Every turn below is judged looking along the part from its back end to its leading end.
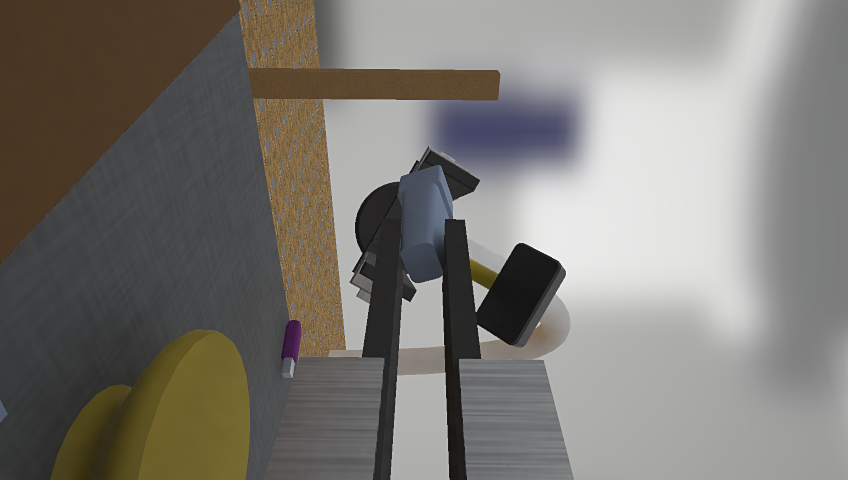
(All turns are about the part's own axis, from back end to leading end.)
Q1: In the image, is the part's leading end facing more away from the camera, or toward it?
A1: away
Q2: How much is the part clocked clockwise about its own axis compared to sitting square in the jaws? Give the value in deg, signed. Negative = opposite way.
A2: -20
